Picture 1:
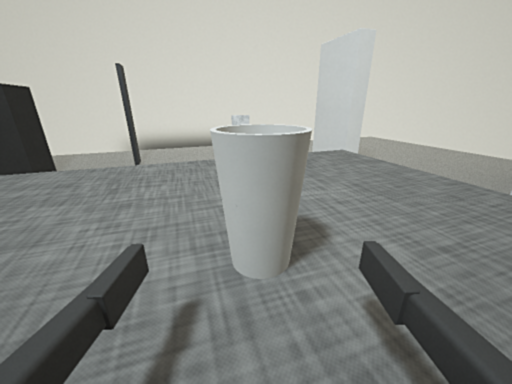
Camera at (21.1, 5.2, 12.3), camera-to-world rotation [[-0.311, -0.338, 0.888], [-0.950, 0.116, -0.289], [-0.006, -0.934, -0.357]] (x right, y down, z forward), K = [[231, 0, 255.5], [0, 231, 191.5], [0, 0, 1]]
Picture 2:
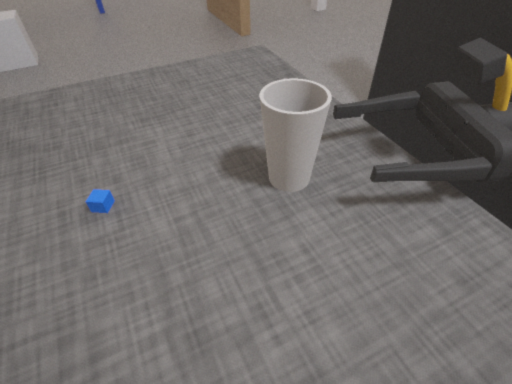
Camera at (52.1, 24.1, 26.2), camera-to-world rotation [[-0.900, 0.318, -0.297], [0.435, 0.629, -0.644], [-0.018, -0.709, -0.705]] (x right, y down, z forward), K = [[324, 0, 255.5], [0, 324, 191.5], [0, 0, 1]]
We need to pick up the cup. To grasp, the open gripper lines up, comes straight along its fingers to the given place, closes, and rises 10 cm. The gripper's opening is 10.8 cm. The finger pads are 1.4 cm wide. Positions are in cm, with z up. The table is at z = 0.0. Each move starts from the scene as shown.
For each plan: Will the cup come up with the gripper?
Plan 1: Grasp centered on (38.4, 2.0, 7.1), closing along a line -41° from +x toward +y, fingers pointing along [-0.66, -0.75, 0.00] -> No.
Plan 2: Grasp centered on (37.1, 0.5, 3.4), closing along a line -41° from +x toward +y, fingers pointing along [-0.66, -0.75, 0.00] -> Yes.
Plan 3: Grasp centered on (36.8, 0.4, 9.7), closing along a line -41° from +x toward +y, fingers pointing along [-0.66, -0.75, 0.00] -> Yes.
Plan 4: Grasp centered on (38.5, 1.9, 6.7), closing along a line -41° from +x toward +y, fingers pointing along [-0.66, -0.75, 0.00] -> No.
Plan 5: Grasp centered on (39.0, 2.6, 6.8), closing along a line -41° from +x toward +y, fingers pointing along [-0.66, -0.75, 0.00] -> No.
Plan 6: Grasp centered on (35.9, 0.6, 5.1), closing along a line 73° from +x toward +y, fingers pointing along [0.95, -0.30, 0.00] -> Yes.
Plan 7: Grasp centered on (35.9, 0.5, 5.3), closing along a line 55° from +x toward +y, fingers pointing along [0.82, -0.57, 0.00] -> Yes.
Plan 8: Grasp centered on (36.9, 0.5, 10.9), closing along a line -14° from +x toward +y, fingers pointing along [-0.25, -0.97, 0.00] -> Yes.
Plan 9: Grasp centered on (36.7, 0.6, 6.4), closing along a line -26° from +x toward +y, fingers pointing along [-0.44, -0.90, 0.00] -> Yes.
